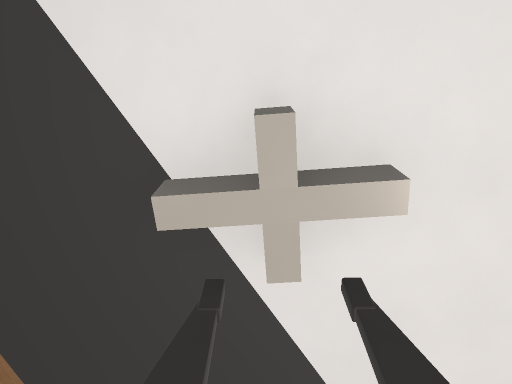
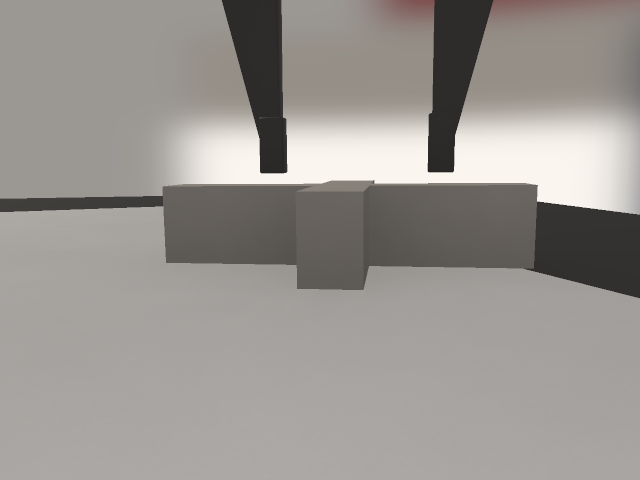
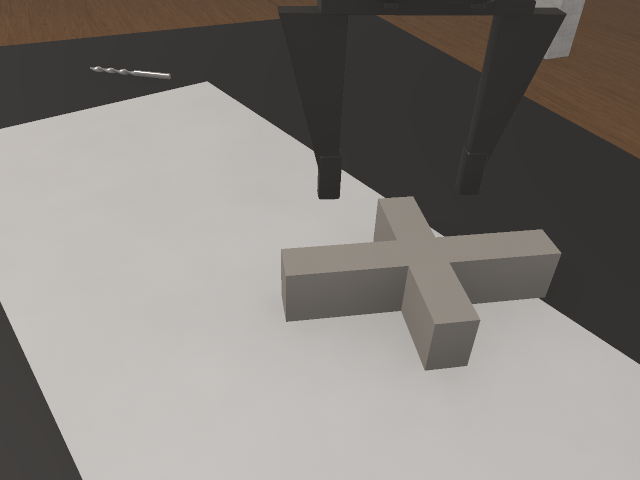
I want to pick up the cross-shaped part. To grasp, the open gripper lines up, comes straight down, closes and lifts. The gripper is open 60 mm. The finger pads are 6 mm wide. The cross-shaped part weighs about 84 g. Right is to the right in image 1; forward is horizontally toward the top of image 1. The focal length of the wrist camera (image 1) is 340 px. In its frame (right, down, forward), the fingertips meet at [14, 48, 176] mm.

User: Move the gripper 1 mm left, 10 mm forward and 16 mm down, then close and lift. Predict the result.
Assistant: It's held firmly, and lifts cleanly.

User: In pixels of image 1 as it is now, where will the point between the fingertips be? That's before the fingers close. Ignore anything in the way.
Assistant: [278, 251]

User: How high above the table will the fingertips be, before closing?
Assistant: 13 mm
